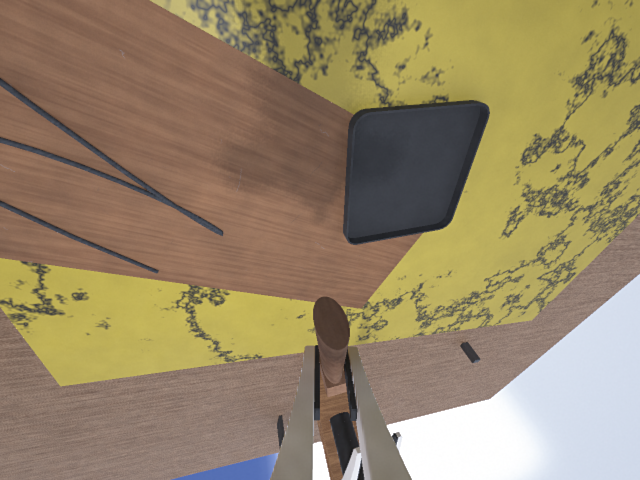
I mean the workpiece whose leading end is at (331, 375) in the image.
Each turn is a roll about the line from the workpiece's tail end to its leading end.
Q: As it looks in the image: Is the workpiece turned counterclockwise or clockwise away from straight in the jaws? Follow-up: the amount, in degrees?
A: 15 degrees counterclockwise
